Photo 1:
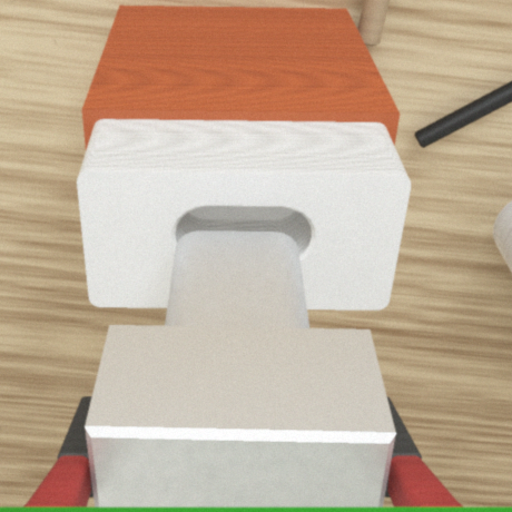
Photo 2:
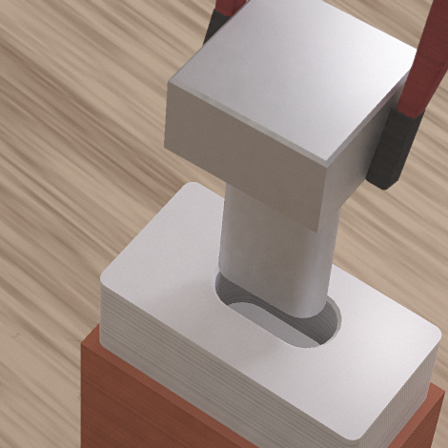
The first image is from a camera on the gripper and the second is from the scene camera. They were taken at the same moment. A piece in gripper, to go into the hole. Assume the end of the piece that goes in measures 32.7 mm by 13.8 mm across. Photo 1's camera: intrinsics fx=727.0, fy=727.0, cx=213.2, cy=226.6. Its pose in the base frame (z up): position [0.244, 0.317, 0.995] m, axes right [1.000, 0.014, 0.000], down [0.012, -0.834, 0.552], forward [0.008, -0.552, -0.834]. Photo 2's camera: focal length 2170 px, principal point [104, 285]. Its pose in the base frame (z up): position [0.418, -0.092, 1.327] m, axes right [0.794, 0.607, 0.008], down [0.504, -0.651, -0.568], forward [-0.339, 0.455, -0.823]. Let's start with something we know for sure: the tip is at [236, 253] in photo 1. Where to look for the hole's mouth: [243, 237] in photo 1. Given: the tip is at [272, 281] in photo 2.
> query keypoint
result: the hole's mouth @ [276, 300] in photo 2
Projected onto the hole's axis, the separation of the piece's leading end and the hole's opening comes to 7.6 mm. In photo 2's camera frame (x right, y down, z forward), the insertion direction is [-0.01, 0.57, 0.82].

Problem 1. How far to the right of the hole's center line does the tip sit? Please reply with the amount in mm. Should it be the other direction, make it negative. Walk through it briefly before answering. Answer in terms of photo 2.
Tip at [272, 281], hole at [276, 300]
Gap along the axis ≈ 7.6 mm
Pushed straight in, it lands at [270, 296]
Its miss has a component of 6.5 px left
Scale that way ≈ 3.63 px/mm
Offset = 6.5 / 3.63 = 1.8 mm
Final answer: -1.8

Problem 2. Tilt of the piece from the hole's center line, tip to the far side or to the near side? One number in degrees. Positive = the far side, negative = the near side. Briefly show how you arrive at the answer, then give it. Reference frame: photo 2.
If it were straight, the piece would be seen about 35° from end-on
It's seen about 38° from end-on
Its back end leans 38 - 35 = 3° to the far side, so its tip points to the near side
Final answer: -3

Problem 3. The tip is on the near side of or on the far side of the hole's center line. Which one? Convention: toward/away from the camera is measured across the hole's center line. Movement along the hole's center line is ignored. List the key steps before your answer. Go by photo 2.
Photo 2: tip at [272, 281], hole at [276, 300]
Photo 1: tip at [236, 253], hole at [243, 237]
Let g be the gap along the axis, d the offset away from photo 2's camera, and s the offset to the right in photo 2
s ≈ -1.8 mm
In photo 2 it looks 5.1 mm out along the axis: 0.57 g + 0.82 d = 5.1
In photo 1 it looks 4.2 mm out along the axis: 0.56 g - 0.75 d - 0.33 s = 4.2
Solving: g = 7.6 mm, d = 0.9 mm
Final answer: far side

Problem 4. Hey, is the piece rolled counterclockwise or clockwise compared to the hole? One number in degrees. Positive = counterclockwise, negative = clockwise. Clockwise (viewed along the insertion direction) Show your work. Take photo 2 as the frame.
Across its tip, its midline runs from [223, 253] to [321, 309]
Matched to the hole, that would run from [224, 252] to [321, 310]
So it's rolled about 1° counterclockwise
Final answer: 1
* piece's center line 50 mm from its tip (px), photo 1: [236, 386]
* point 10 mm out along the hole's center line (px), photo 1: [244, 259]
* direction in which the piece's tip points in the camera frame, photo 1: [0.03, -0.51, 0.86]
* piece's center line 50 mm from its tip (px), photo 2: [287, 160]
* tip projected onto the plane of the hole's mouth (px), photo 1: [236, 237]

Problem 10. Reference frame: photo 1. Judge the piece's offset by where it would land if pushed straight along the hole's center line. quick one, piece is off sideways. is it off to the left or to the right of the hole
to the left

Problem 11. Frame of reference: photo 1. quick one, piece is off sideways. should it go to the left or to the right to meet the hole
to the right

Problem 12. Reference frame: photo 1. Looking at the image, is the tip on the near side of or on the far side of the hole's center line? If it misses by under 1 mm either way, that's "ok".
ok
